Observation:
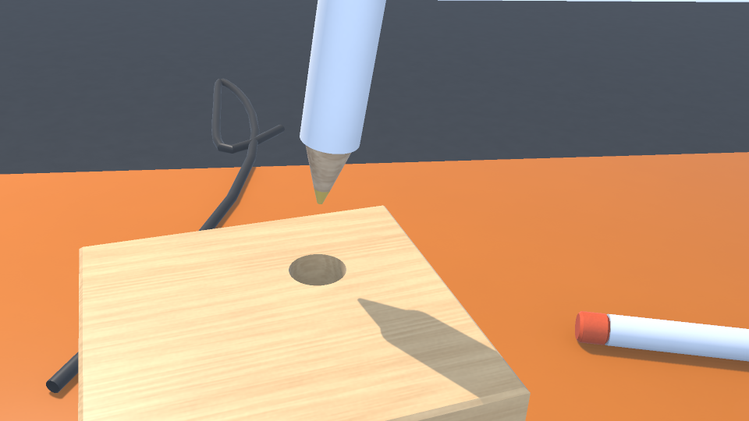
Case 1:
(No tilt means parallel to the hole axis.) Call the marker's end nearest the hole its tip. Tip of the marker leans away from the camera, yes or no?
Yes

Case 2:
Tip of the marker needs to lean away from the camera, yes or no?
No

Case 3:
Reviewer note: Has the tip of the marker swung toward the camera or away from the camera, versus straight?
The tip has swung 3° away from the camera.

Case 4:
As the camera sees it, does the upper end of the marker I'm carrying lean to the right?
Yes

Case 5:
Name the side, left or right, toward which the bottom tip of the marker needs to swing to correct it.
right

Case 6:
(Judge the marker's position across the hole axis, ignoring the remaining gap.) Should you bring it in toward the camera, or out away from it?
Out away from it

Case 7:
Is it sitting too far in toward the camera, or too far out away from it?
Too far in toward the camera

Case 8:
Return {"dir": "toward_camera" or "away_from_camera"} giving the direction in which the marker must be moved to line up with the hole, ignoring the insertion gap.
{"dir": "away_from_camera"}
